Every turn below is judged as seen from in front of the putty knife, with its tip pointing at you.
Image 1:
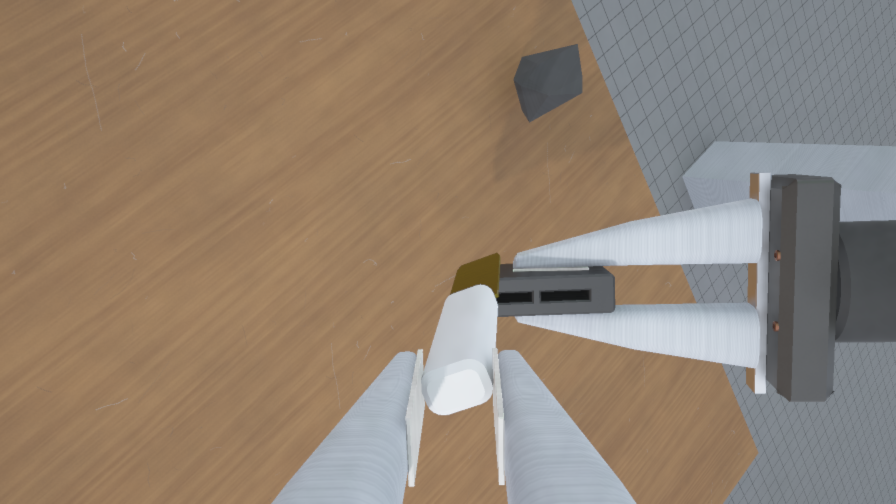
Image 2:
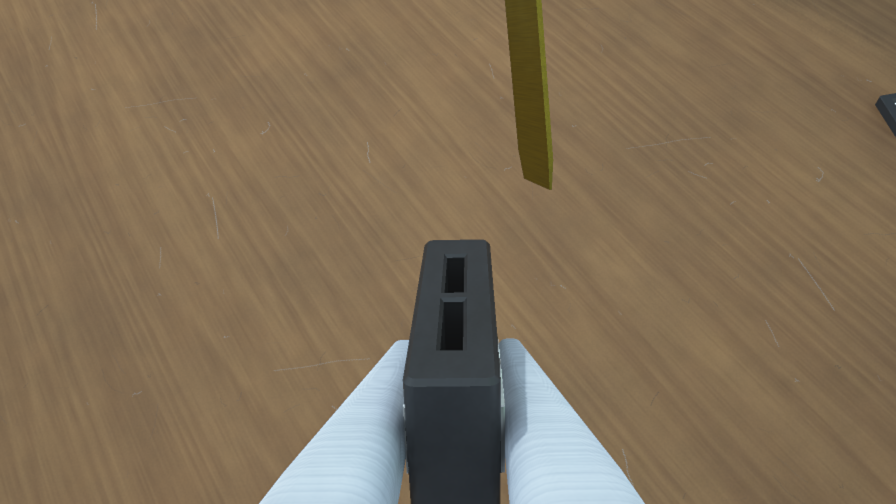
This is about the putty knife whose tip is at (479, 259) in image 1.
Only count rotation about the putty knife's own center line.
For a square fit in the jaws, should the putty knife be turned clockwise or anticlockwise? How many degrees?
anticlockwise, 20°
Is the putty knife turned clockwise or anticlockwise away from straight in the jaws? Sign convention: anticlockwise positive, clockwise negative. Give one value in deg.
-20
